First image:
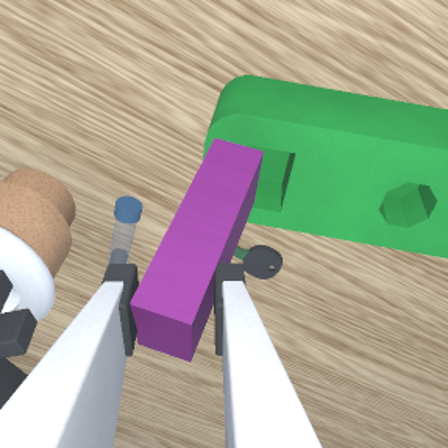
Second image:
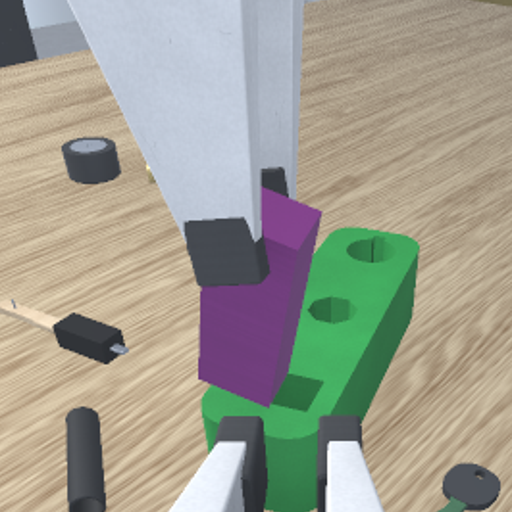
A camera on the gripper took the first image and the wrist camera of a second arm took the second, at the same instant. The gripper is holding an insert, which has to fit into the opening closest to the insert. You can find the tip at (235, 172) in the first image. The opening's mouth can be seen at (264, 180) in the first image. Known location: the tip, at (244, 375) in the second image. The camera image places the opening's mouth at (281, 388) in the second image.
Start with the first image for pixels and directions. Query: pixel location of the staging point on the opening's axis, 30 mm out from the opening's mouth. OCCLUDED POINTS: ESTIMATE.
(258, 231)

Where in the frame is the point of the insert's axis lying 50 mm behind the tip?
(179, 298)

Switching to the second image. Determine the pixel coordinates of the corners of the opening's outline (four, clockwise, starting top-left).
(257, 366), (324, 381), (306, 412), (236, 395)

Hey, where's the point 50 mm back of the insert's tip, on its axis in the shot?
(259, 250)

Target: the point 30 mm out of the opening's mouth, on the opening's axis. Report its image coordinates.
(276, 308)

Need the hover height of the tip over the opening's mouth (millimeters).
10.8 mm

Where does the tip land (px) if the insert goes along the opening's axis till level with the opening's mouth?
(247, 402)

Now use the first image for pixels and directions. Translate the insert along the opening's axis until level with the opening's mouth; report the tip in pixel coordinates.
(238, 156)

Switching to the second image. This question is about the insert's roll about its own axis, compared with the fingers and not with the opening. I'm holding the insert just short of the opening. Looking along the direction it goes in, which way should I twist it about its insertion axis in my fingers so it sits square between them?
Counterclockwise

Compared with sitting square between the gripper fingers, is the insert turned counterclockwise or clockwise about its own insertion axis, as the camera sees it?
Clockwise

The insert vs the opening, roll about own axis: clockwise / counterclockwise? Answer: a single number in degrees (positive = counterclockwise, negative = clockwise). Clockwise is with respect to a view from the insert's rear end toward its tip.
0

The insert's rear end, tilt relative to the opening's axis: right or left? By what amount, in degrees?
right, 8 degrees

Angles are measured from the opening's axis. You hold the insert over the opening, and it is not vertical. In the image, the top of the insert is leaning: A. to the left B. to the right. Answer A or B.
B

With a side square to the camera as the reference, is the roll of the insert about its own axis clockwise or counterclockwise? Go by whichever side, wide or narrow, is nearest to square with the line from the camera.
clockwise

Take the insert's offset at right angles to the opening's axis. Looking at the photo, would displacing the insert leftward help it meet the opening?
No

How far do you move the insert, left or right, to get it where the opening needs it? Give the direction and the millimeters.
11.2 mm right

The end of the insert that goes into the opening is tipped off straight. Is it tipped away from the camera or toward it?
away

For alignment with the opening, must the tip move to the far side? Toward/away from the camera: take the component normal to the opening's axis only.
yes
